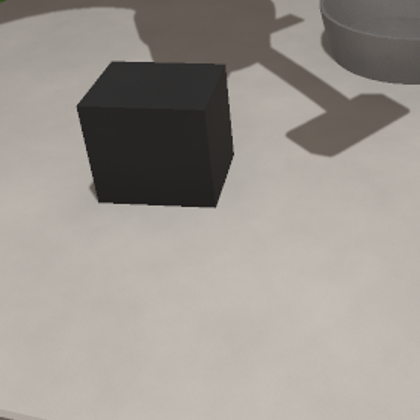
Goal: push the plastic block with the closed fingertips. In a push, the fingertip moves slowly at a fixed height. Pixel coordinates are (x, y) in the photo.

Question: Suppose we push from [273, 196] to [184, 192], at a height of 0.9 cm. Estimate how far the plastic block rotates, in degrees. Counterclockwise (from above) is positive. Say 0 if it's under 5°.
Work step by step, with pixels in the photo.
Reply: In the photo, it goes mostly left.
The center of mass is at [162, 132]. Projected to the push's height, it's at [167, 166].
The push's line passes below the center of mass.
Pushing left, below the center of mass, turns it clockwise.
Answer: -24
